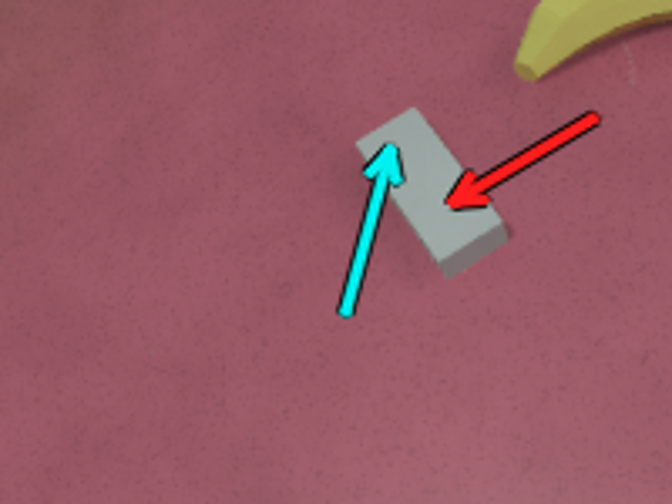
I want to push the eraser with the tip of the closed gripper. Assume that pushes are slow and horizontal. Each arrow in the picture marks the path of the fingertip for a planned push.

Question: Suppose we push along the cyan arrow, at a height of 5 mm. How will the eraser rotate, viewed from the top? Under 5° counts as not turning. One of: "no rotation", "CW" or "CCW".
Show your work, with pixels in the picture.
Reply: The push goes from [345, 312] to [390, 150].
In the picture, it goes mostly up.
The center of mass is at [429, 190].
The push's line passes left of the center of mass.
Pushing up, left of the center of mass, turns it clockwise.
Answer: CW
